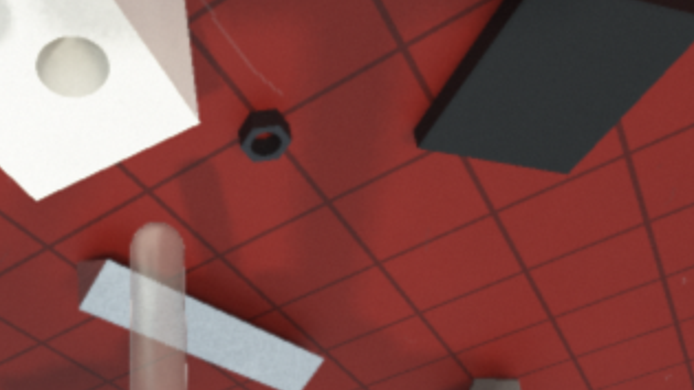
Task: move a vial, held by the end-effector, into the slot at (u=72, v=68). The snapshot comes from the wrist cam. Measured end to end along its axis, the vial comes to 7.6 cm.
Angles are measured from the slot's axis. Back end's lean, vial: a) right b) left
b
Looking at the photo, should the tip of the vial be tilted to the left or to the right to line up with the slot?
To the left.
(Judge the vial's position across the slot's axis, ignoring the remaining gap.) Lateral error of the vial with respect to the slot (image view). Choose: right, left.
Right
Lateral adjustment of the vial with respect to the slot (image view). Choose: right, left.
Left
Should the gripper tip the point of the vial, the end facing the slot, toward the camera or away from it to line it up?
Away from it
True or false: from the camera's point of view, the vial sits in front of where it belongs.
False
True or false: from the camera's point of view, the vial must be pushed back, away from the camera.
False
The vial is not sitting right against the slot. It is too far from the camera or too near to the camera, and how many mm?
Too far from the camera, by 24 mm.
